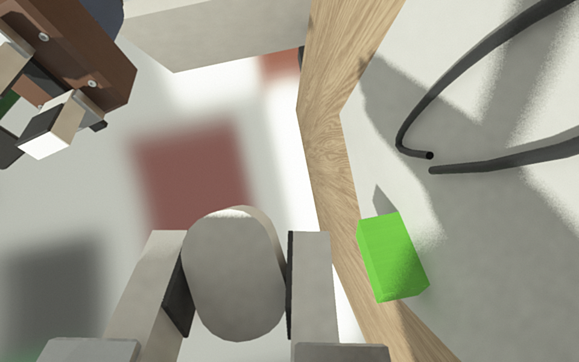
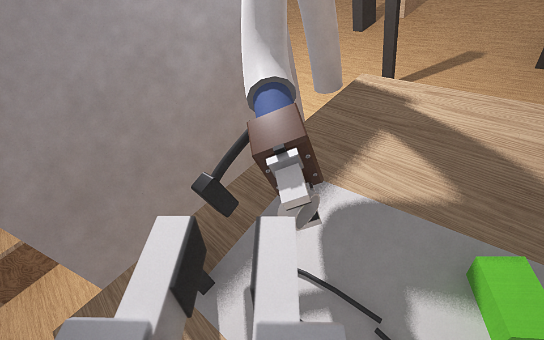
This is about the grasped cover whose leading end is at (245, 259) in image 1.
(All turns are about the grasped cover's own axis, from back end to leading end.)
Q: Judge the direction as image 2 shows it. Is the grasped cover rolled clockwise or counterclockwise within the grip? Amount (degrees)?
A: clockwise, 18°
